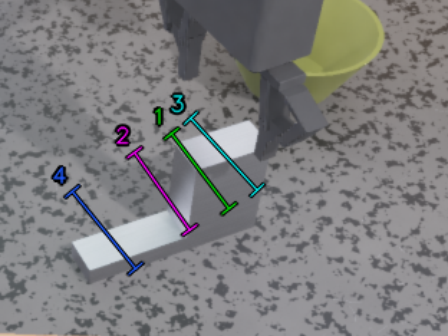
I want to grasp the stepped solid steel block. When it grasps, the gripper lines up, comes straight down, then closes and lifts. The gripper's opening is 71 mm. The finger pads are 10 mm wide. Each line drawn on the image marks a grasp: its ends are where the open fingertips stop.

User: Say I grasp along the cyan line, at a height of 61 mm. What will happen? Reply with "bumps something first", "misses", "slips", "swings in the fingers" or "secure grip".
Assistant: secure grip
